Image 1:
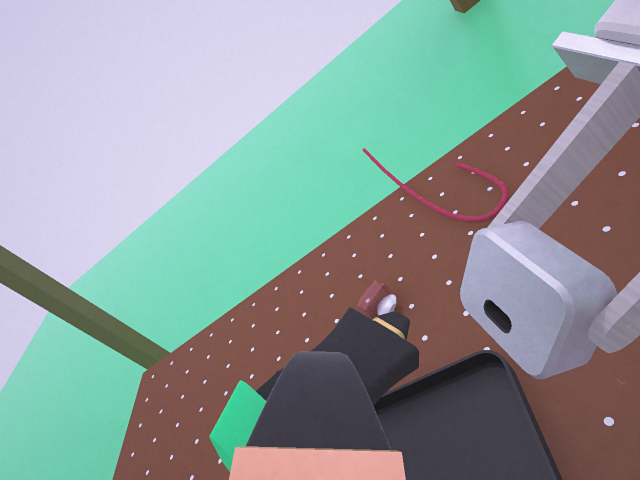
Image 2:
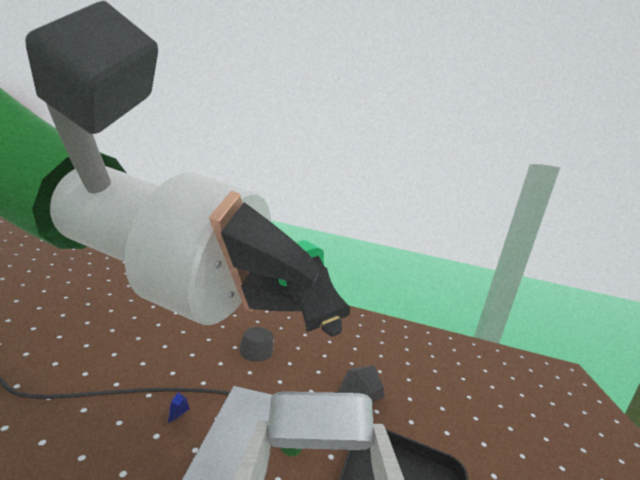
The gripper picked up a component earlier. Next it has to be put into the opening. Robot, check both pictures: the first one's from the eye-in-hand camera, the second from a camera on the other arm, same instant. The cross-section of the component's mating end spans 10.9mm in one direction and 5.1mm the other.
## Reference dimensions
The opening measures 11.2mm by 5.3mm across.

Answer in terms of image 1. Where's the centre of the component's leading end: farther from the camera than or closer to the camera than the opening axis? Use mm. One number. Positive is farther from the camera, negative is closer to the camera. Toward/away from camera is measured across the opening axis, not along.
0.7
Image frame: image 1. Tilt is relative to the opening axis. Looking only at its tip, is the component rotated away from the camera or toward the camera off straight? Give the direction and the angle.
Away from the camera, 10°
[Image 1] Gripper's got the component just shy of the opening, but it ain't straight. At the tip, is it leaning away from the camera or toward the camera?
Away
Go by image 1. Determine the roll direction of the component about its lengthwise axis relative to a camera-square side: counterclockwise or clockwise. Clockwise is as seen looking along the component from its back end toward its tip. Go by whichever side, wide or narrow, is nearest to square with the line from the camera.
Counterclockwise
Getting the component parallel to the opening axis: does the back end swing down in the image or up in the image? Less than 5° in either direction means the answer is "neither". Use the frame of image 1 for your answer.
Up
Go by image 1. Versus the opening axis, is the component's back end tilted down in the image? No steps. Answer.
Yes
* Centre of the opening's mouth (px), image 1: (497, 316)
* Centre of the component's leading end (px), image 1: (401, 317)
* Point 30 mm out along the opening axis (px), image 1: (412, 340)
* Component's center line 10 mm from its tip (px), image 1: (380, 338)
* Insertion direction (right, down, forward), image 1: [0.94, -0.18, 0.31]
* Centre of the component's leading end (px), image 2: (336, 333)
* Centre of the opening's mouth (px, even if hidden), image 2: (323, 404)
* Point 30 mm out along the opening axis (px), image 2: (324, 338)
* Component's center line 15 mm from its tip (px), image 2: (323, 310)
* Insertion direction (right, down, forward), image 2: [-0.02, 0.80, -0.60]
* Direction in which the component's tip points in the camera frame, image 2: [0.40, 0.63, -0.66]
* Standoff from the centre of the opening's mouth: 30.7 mm
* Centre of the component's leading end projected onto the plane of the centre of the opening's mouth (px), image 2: (336, 402)
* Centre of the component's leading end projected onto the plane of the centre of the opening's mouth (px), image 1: (487, 294)
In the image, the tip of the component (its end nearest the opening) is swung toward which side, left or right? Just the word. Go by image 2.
right
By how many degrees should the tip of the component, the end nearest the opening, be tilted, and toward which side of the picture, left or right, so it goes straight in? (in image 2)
25° to the left
